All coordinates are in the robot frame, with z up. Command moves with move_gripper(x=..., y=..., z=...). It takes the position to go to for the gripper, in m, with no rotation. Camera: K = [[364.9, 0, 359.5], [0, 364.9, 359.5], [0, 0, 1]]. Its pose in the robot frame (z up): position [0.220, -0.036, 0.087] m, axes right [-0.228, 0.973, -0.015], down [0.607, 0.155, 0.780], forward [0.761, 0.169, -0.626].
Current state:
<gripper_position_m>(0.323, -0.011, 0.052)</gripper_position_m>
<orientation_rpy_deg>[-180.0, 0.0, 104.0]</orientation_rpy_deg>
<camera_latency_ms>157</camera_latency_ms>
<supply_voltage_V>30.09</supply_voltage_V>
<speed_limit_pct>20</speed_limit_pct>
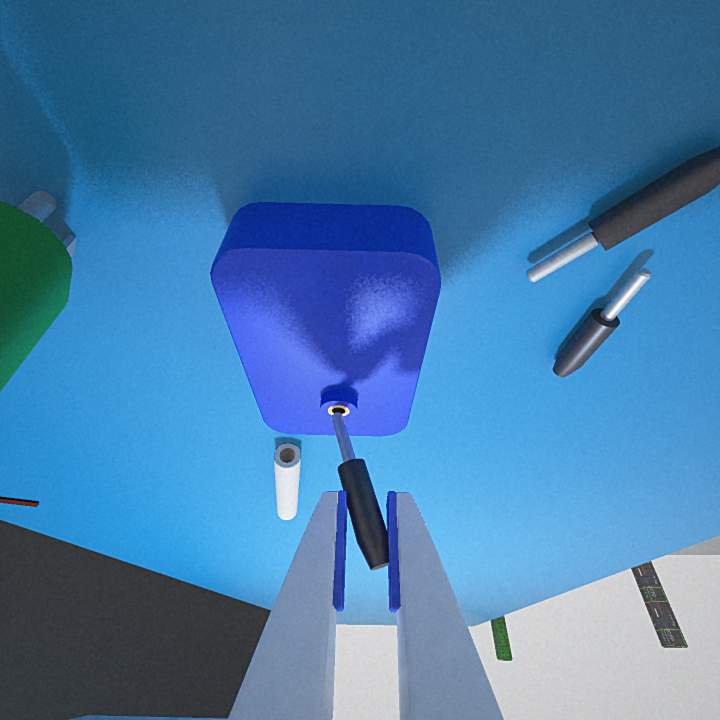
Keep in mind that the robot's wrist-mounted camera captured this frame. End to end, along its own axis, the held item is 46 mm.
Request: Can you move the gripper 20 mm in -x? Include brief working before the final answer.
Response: Now at (0.323, -0.011, 0.052)
Move by (-0.020, 0.000, 0.000)
x: 0.323 - 0.020 = 0.303
y: -0.011 + 0.000 = -0.011
z: 0.052 + 0.000 = 0.052
Answer: move_gripper(x=0.303, y=-0.011, z=0.052)
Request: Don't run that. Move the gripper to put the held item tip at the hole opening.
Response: move_gripper(x=0.323, y=-0.010, z=0.051)
